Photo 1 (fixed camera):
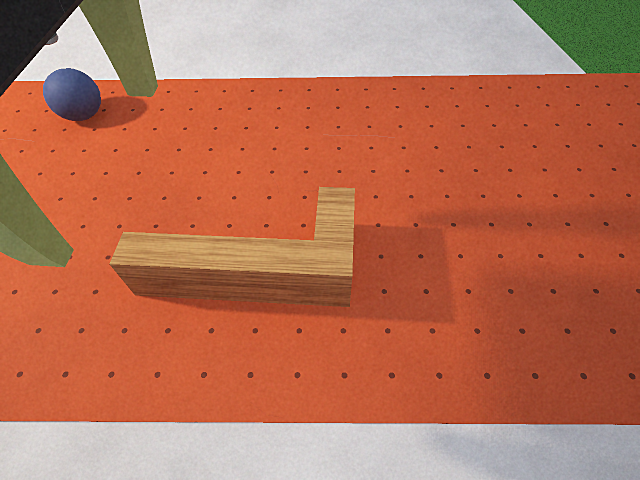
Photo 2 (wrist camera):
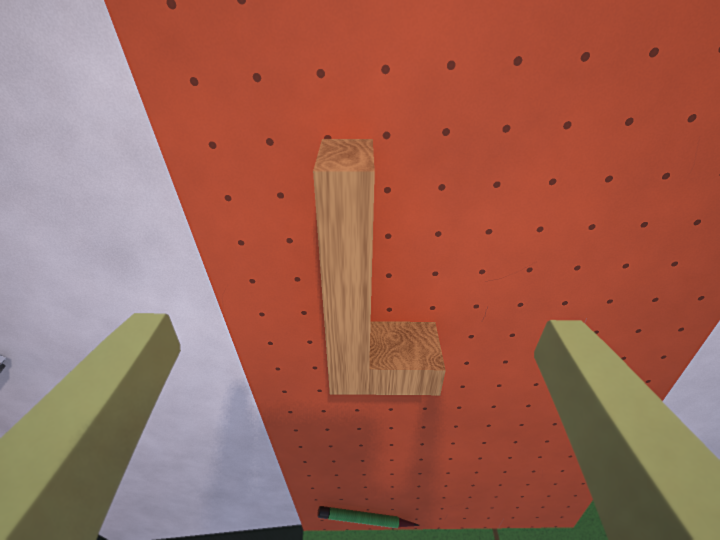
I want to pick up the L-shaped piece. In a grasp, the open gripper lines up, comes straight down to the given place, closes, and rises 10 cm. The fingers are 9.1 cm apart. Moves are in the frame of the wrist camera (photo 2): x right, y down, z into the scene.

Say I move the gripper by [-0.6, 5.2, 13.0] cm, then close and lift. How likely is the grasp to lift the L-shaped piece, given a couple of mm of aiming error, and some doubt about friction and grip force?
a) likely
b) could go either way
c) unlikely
c

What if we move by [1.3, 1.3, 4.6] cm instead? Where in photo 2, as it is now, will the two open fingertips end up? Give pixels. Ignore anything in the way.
[272, 345] and [517, 349]
